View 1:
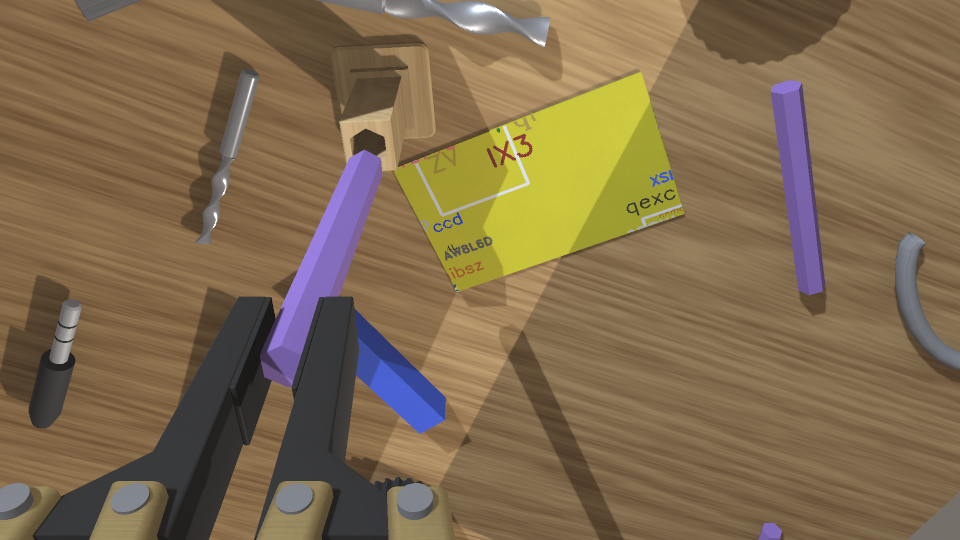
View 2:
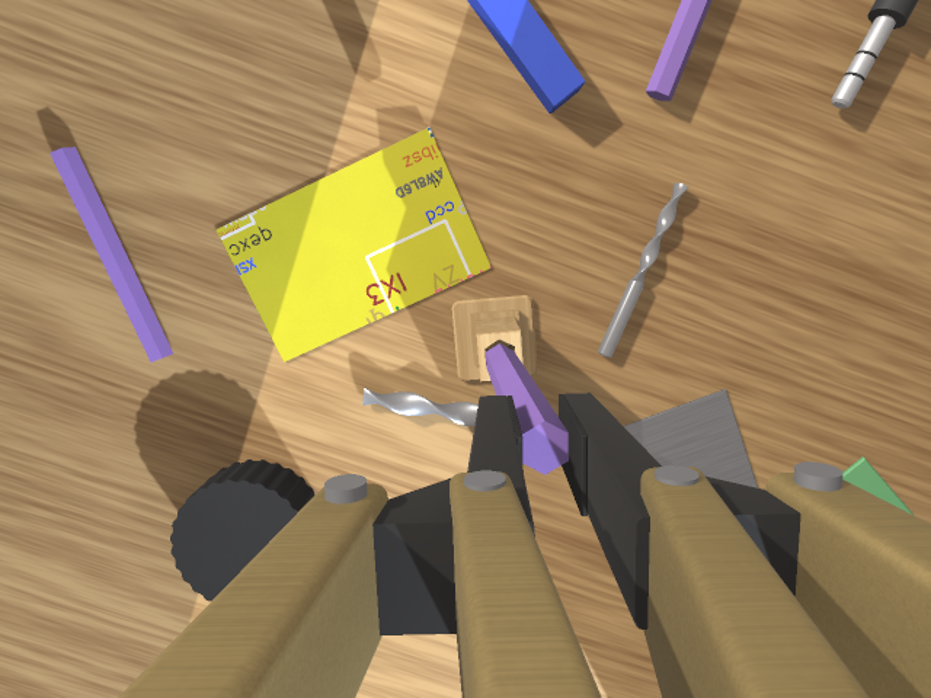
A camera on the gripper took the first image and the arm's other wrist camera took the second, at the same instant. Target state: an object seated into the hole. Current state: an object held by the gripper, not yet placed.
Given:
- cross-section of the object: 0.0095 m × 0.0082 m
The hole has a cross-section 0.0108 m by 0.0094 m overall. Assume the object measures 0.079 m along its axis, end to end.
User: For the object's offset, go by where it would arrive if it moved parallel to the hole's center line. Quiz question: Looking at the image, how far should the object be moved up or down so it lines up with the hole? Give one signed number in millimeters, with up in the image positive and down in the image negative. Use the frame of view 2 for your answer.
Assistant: -1 mm
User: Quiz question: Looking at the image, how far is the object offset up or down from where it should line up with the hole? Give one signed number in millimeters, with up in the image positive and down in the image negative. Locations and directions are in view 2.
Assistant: +1 mm
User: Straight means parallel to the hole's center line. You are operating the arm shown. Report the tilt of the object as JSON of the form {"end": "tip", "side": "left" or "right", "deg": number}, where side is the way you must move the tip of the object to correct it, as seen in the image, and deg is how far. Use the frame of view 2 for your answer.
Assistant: {"end": "tip", "side": "right", "deg": 3}
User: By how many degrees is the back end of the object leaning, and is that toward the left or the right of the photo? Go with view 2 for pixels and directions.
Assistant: 3°, toward the right.
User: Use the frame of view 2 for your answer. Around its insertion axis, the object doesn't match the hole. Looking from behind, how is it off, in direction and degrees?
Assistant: Clockwise by 3°
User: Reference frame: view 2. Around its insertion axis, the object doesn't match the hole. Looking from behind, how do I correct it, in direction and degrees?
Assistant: Counter-clockwise by 3°
